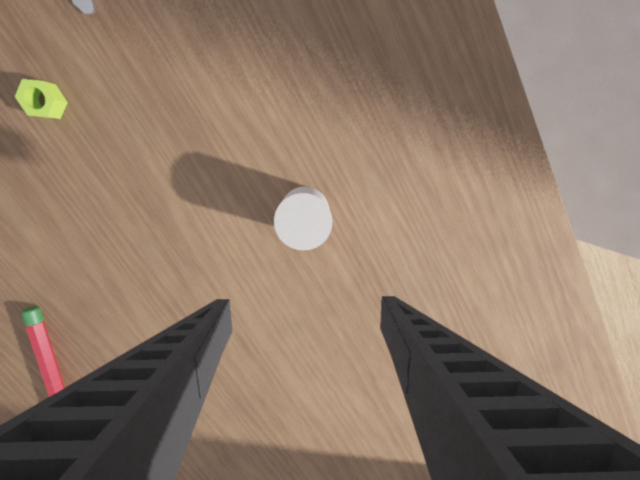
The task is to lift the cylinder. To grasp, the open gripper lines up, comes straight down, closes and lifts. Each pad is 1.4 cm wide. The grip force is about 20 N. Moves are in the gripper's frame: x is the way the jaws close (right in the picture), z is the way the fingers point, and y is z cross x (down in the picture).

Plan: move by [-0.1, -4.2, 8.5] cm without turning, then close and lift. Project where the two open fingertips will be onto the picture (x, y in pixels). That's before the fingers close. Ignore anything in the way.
[258, 182] and [351, 181]

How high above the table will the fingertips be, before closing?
2.0 cm

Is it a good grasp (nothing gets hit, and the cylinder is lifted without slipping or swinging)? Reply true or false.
false

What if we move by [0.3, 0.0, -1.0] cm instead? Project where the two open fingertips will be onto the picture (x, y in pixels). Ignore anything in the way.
[233, 330] and [396, 326]

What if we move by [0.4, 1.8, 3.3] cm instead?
[259, 314] and [373, 312]

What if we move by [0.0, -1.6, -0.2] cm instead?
[226, 278] and [383, 275]

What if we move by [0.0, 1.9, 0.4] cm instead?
[237, 352] and [376, 349]
